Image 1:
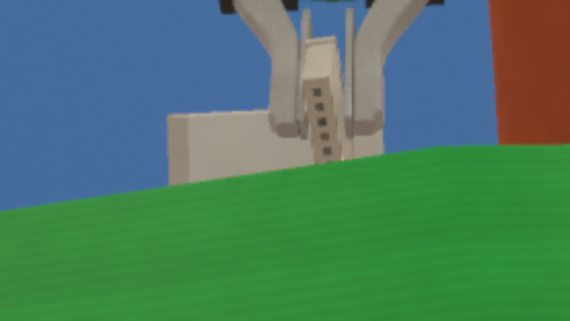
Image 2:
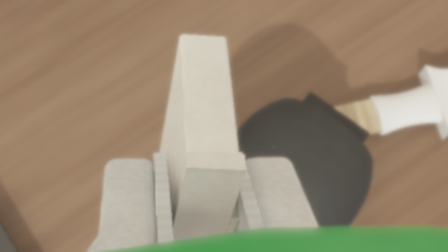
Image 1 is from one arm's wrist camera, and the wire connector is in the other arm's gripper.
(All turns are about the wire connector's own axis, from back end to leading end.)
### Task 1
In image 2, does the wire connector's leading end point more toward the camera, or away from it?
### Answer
away
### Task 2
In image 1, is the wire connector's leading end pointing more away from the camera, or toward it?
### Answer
toward
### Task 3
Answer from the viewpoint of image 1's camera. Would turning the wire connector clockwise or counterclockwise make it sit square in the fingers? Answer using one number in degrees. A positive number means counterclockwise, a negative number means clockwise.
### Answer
-5
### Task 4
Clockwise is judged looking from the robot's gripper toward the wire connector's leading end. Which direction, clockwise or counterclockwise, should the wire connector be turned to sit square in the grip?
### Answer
counterclockwise
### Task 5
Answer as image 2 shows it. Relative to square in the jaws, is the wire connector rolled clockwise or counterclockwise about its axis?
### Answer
clockwise
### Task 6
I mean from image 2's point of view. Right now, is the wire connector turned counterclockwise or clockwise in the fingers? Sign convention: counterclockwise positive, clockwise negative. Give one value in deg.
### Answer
-5
